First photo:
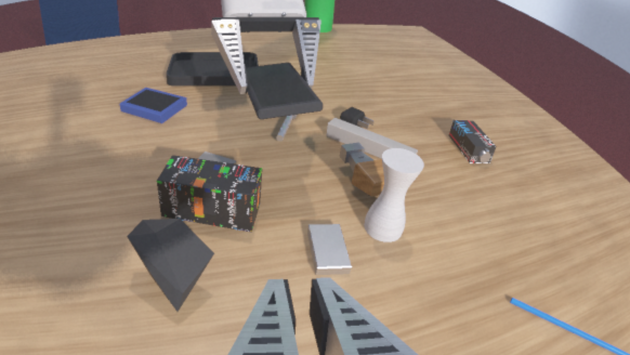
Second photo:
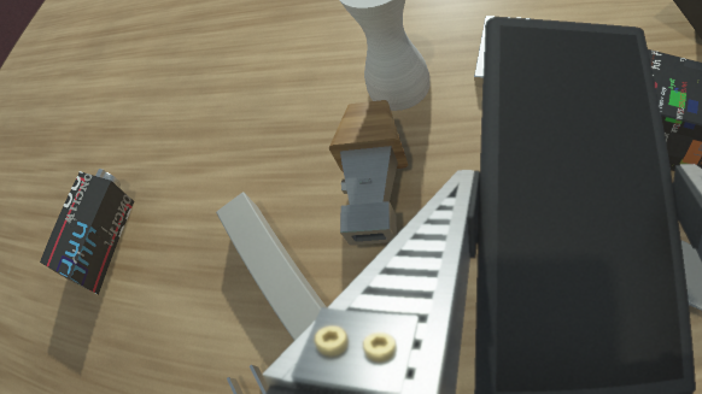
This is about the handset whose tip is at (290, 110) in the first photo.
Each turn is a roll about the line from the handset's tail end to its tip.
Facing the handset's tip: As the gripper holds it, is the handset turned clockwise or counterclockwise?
counterclockwise
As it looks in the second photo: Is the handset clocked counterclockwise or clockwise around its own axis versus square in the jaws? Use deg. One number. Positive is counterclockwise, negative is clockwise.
-7
